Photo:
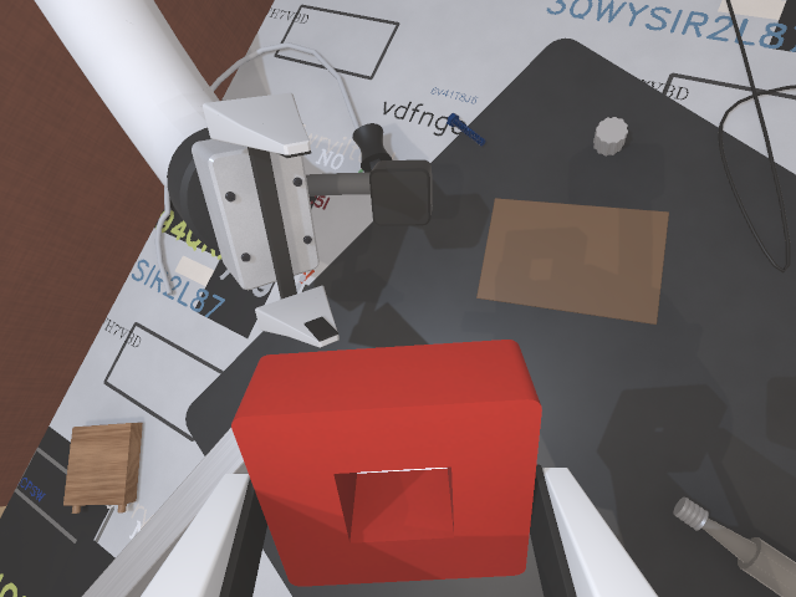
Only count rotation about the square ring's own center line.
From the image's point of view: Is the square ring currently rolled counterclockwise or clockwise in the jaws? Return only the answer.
counterclockwise
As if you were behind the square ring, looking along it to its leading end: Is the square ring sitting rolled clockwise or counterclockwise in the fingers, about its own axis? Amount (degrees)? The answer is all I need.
4.6° counterclockwise
